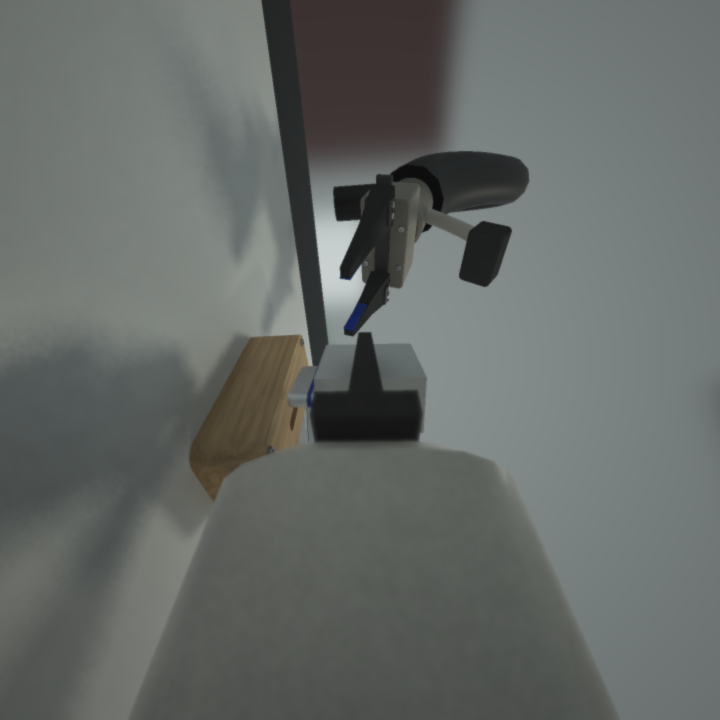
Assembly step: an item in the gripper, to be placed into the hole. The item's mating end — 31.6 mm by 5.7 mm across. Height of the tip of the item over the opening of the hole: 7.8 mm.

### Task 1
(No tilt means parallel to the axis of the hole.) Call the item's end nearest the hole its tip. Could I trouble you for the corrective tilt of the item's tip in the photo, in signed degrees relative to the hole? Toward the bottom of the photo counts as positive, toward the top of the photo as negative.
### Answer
+2°
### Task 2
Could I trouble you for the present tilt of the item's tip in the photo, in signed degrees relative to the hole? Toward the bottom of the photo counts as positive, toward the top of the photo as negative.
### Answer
-2°
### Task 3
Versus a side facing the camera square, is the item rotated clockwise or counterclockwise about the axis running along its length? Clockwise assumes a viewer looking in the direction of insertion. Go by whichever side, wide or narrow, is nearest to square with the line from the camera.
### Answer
counterclockwise
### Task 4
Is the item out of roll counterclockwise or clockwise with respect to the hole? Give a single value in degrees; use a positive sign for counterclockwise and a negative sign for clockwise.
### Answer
-16
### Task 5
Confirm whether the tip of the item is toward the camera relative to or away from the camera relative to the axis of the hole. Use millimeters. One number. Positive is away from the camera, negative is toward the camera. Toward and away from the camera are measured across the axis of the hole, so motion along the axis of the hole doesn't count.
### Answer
-30
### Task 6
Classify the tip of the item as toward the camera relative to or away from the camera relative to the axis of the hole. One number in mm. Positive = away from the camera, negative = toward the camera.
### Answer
-30
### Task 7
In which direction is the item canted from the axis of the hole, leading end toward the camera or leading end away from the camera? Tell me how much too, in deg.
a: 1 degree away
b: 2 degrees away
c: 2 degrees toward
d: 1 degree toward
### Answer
c
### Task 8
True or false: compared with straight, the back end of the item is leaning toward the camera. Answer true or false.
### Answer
false
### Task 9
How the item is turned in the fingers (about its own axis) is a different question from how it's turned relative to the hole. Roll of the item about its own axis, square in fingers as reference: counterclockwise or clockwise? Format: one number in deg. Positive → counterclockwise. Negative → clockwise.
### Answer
-16
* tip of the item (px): x=296, y=385
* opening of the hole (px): x=296, y=404
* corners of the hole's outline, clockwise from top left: x=300, y=378, x=302, y=387, x=292, y=433, x=289, y=423
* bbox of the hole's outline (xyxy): [289, 378, 302, 433]
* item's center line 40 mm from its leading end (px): x=393, y=383
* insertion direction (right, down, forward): [-1.00, 0.05, 0.04]
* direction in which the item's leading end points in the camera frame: [-1.00, 0.02, 0.02]
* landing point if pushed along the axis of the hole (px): x=277, y=385
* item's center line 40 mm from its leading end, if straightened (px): x=393, y=380
